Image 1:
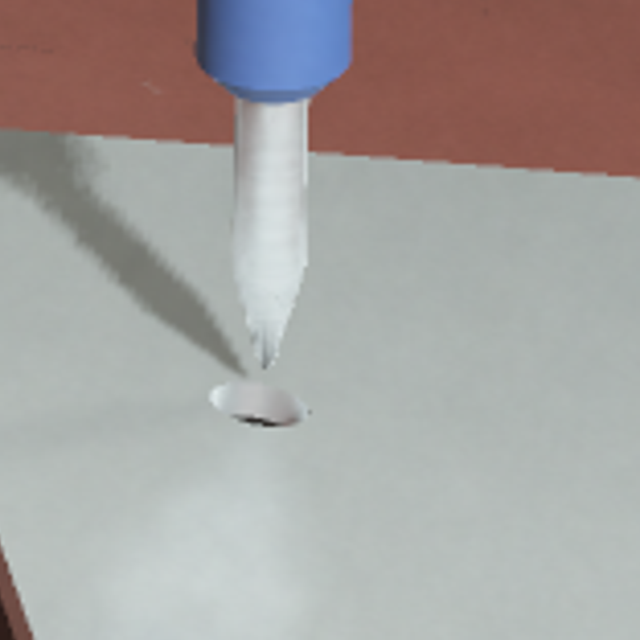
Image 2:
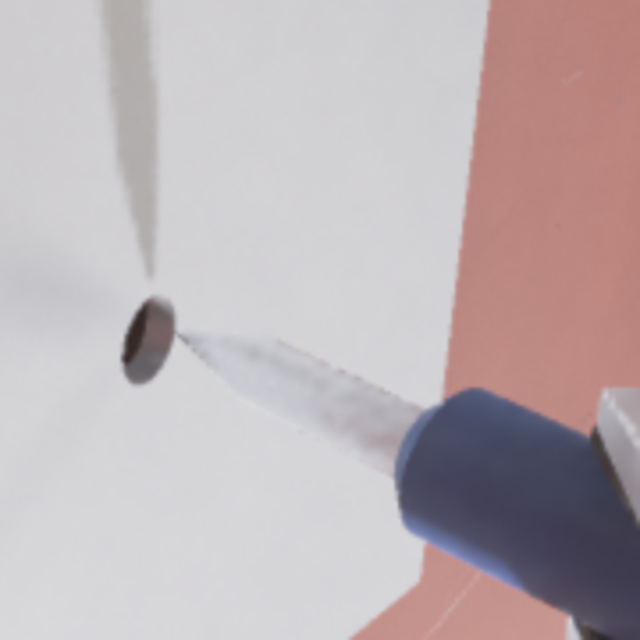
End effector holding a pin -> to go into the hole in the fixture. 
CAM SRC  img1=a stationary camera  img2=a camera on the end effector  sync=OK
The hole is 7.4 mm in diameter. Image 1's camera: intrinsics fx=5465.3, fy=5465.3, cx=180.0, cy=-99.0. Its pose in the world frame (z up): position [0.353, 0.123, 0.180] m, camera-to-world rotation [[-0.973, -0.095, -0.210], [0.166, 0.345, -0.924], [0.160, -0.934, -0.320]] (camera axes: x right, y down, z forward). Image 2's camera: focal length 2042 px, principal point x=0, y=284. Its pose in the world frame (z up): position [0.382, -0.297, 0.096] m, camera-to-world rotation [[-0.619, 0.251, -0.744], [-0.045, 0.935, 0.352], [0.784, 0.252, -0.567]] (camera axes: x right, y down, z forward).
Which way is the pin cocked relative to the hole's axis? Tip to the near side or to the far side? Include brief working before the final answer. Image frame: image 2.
If it were straight, the pin would be seen about 61° from end-on
It's seen about 54° from end-on
Its back end leans 61 - 54 = 7° to the near side, so its tip points to the far side
Answer: far side

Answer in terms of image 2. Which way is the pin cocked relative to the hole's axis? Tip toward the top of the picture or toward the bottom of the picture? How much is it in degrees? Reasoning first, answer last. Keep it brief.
Tip at x=179, y=332
30 mm back along its center line: x=507, y=490
If it were straight, that would be at x=546, y=448
The difference has a component of 51.4 px toward the bottom of the picture
At about 14.77 px/mm, that's 51.4 / 14.77 = 3.5 mm
Its back end leans asin(3.5 / 30) = 7° that way, so its tip points toward the top of the picture
Answer: up, 7 degrees

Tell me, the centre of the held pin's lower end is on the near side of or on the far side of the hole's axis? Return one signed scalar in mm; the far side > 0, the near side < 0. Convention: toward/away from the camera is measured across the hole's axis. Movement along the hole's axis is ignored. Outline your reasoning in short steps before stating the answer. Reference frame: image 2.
Image 2: tip at x=179, y=332, hole at x=149, y=340
Image 1: tip at x=266, y=366, hole at x=259, y=404
Let g be the gap along the axis, d the offset away from image 2's camera, and s the offset downward in image 2
s ≈ -1.3 mm
In image 2 it looks 2.0 mm out along the axis: 0.87 g + 0.5 d = 2.0
In image 1 it looks -0.1 mm across the axis (right is positive): 0.98 d - 0.18 s = -0.1
Solving: g = 2.5 mm, d = -0.3 mm
Answer: -0.3
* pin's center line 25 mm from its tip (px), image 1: x=272, y=61
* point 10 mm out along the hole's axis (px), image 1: x=282, y=281
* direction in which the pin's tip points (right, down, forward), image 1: [-0.01, 0.92, 0.40]
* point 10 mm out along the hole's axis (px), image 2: x=259, y=376
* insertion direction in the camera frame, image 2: [-0.78, -0.25, 0.57]
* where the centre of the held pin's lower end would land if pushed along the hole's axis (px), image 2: x=152, y=323
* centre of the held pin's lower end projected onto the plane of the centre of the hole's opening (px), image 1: x=260, y=397

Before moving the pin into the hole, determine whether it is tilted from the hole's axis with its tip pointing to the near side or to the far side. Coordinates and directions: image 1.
far side

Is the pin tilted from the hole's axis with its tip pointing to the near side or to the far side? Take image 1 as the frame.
far side

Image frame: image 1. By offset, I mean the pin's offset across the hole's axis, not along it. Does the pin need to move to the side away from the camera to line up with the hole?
No

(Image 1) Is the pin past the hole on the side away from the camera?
Yes
